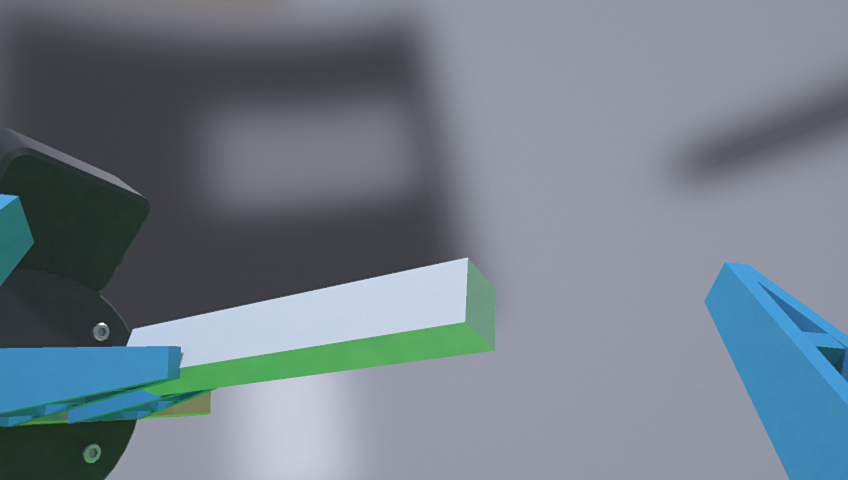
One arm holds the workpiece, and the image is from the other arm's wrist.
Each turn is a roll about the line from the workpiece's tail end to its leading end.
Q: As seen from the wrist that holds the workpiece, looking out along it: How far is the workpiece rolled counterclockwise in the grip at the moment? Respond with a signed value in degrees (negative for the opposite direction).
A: +19
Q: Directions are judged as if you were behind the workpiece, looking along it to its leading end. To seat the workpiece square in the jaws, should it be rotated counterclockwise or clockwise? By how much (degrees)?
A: 19° clockwise
